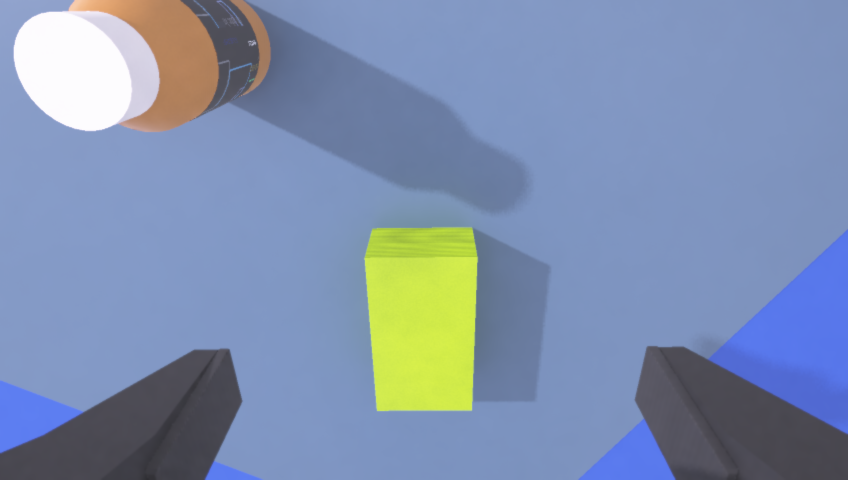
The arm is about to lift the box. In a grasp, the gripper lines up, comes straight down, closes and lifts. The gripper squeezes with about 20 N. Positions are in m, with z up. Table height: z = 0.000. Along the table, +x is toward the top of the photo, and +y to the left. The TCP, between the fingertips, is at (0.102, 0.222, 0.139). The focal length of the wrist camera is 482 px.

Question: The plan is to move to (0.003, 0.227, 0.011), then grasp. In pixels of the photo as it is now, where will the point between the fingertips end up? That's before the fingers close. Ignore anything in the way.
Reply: (424, 351)

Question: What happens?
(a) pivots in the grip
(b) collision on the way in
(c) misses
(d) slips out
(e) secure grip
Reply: e
